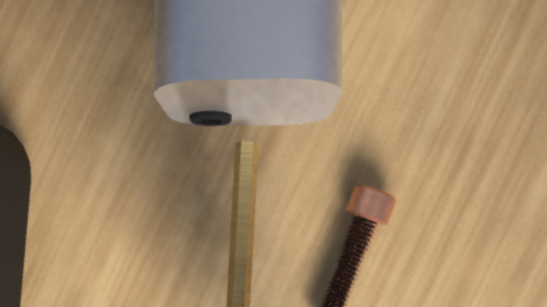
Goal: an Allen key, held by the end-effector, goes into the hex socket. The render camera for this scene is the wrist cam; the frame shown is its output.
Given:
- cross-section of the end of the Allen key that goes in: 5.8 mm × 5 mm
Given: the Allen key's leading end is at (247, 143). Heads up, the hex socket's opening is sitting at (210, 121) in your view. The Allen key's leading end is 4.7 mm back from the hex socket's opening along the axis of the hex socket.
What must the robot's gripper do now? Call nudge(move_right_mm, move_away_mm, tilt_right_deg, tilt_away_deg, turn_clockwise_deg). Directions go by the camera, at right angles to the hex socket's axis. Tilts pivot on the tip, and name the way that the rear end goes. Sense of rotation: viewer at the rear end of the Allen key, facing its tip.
nudge(-8.9, -2.4, 3, 3, -3)
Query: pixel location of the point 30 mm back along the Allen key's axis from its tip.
(240, 263)
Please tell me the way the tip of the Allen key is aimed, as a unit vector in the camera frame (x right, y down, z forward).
[0.06, -1.00, 0.05]
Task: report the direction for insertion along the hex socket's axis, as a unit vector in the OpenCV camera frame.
[0.00, -1.00, 0.00]
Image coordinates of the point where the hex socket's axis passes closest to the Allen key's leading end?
(210, 141)
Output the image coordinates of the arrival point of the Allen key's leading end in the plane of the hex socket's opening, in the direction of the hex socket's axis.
(247, 124)
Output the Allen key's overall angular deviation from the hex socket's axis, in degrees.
4°
